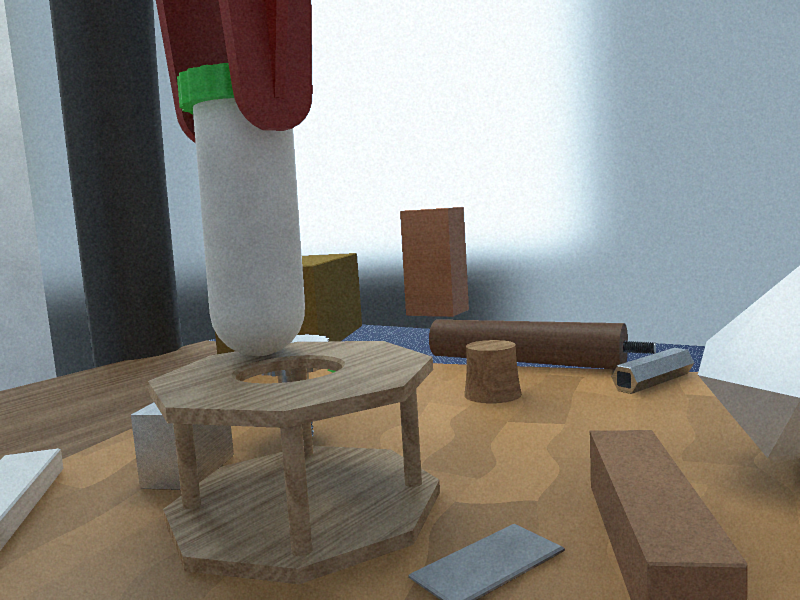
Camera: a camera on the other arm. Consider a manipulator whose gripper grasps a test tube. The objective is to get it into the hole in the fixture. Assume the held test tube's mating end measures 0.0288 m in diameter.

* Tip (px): (261, 354)
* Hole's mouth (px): (289, 368)
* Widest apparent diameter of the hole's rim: 106 px
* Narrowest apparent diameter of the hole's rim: 24 px
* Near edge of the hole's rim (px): (291, 380)
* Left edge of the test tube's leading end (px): (251, 355)
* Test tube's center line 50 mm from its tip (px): (249, 192)
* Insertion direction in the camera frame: [0.06, 0.99, 0.14]
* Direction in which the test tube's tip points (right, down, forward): [0.05, 0.99, 0.11]
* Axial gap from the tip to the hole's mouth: 0 mm
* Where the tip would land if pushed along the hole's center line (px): (261, 355)

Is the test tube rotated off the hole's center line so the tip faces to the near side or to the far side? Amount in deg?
Near side, 1.4°

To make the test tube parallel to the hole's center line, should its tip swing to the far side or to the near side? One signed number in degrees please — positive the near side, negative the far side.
-1.4

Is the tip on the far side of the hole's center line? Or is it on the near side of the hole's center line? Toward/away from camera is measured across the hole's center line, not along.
Far side

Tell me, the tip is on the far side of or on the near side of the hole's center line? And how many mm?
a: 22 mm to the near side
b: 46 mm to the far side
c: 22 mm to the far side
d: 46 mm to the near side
c

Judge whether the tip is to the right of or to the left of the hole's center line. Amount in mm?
Left, 8 mm

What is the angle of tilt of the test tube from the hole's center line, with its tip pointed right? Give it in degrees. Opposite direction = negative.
-1.1
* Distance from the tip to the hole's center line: 23 mm
